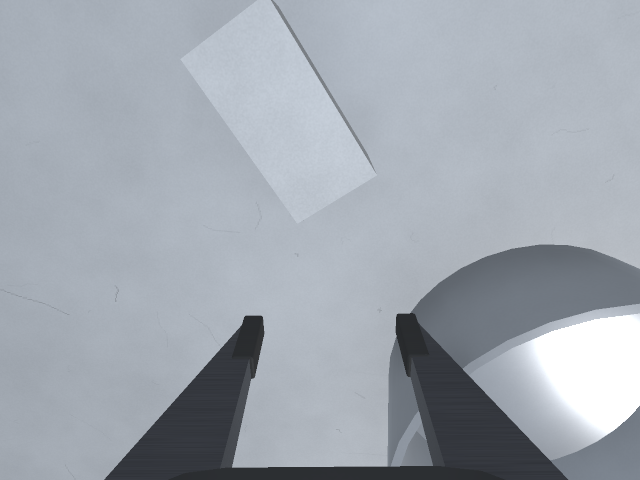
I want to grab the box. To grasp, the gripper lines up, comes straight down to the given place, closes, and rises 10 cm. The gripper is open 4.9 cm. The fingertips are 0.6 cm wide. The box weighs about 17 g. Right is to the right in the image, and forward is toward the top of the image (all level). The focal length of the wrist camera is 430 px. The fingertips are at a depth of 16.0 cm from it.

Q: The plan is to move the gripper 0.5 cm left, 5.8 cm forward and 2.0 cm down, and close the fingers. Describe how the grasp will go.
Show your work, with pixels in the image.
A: Open fingertips: (247, 157) and (383, 154)
Their height above the table: 2.0 cm
Way in: clear.
The fingers overlap it by 1.4 cm from their tips.
Width at the pads: 4.1 cm
Once gripped, the pads press on it about 20° from head-on.
Weight: about 17 g
Center of mass: (287, 113), 1.7 cm horizontally from the middle of where it's gripped
The pads can hold that.
Answer: It's held firmly, and lifts cleanly.
